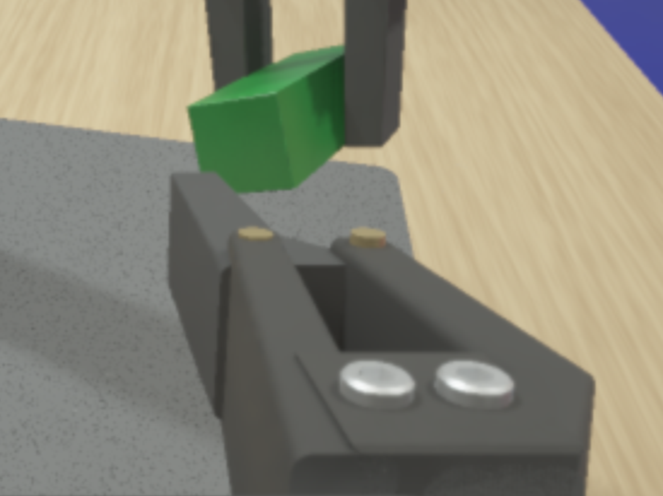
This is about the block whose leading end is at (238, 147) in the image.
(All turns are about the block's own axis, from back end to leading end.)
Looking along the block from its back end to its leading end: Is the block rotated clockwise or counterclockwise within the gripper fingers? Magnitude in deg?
9 degrees clockwise
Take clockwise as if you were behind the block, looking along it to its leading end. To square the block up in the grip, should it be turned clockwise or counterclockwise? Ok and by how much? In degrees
9 degrees counterclockwise
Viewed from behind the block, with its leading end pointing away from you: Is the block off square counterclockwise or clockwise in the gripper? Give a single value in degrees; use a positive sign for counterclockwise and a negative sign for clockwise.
-9
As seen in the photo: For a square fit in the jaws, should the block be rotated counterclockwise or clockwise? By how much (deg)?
9 degrees clockwise
